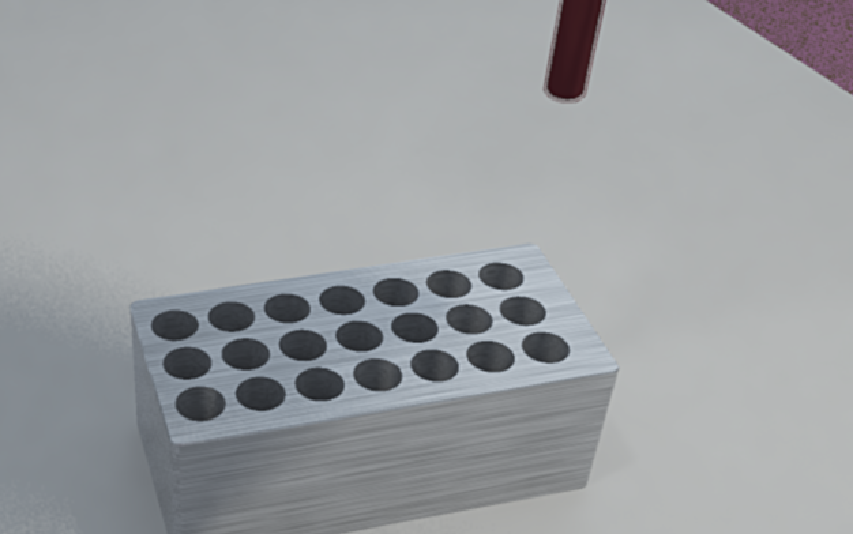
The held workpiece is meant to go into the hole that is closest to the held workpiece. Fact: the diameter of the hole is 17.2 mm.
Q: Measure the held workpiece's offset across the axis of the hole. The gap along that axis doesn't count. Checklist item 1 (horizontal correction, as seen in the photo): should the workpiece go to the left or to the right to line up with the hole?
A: Right
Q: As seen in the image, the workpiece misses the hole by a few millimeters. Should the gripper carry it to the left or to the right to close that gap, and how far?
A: To the right, 0.8 mm
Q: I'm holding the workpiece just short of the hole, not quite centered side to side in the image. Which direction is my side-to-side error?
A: Leftward.
